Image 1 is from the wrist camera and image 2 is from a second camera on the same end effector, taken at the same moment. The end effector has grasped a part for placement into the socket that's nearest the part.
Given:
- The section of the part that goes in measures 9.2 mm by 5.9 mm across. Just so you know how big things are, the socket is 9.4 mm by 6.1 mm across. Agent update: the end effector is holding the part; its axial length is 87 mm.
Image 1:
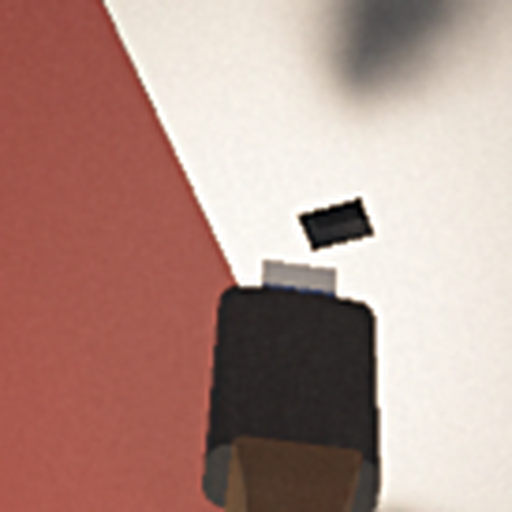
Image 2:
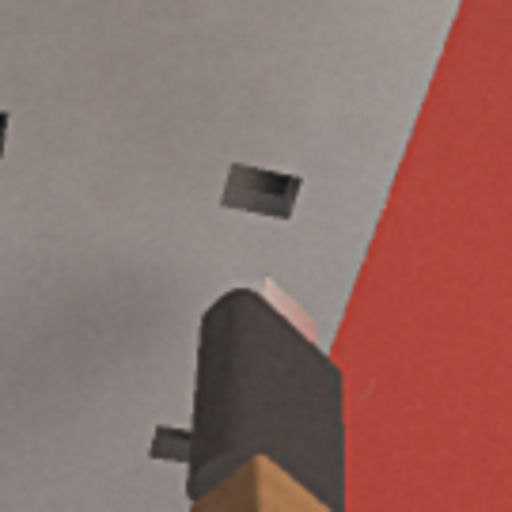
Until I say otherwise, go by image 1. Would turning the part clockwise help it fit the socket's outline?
No.
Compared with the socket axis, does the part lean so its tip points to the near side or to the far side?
Far side
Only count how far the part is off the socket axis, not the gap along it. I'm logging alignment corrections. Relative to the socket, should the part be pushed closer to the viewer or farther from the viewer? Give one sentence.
It should be pushed farther from the viewer.
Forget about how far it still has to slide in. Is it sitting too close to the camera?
Yes
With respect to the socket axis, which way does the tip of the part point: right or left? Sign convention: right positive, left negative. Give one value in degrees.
-7.0
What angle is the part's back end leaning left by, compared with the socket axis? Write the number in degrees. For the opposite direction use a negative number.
-7.0
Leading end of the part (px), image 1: [297, 283]
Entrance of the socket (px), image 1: [335, 225]
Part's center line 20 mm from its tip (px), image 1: [294, 380]
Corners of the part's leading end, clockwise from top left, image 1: [264, 258], [336, 267], [329, 307], [259, 298]
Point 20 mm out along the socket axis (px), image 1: [314, 316]
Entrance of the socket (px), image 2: [261, 191]
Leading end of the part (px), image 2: [274, 312]
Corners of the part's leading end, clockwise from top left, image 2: [232, 302], [265, 274], [315, 321], [282, 348]
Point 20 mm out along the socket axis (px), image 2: [280, 284]
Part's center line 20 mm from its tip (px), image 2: [271, 411]
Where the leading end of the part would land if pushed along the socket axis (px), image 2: [256, 223]
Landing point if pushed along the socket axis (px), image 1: [319, 196]
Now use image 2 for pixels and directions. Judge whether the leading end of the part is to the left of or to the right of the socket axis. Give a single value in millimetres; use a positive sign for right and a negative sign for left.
-1
